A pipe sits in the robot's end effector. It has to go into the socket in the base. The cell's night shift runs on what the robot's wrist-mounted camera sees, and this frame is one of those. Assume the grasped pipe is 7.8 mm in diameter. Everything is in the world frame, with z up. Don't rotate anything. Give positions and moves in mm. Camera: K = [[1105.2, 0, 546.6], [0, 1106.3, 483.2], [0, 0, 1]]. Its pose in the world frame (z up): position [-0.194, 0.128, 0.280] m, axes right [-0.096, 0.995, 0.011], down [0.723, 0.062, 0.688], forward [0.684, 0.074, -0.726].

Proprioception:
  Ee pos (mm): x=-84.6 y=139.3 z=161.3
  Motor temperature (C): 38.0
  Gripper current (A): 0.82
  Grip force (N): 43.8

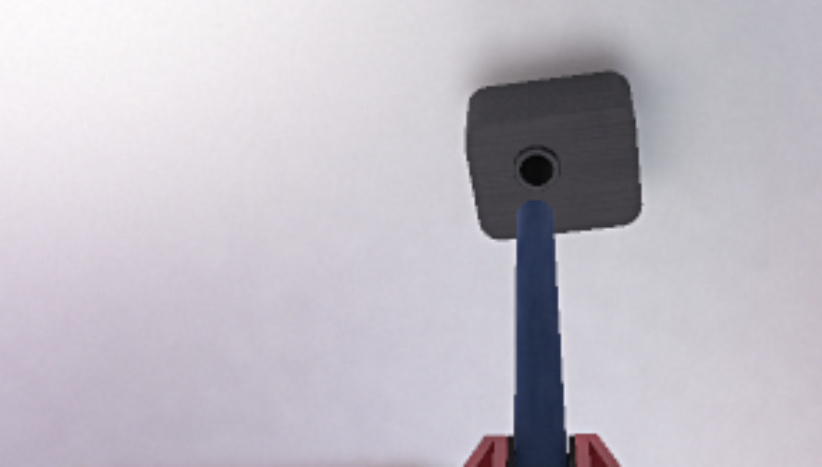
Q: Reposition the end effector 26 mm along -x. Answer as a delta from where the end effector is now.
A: x=-26.0 y=0.0 z=0.0
